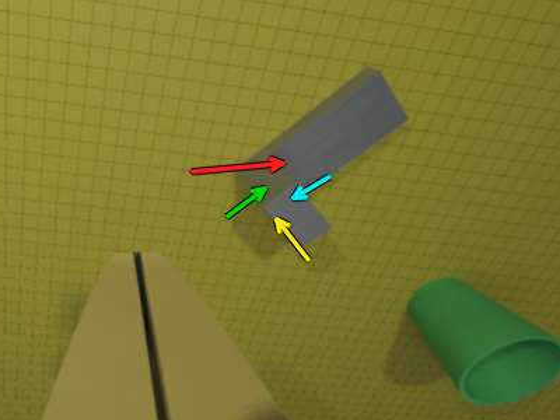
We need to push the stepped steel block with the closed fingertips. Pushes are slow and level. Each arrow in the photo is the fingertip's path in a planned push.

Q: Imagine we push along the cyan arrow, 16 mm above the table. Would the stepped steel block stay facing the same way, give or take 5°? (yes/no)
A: no
